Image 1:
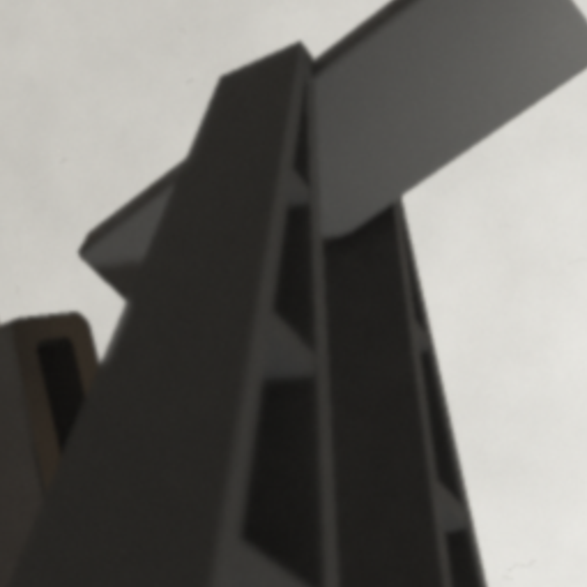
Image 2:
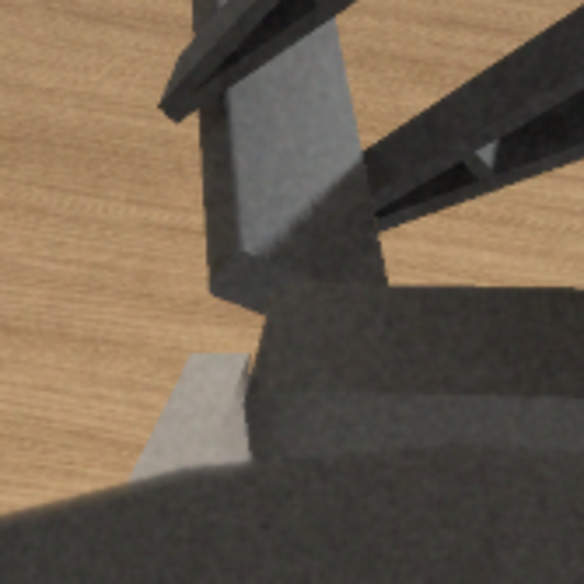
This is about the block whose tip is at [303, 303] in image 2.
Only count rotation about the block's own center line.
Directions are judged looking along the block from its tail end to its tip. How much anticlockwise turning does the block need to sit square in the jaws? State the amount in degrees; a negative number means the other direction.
18
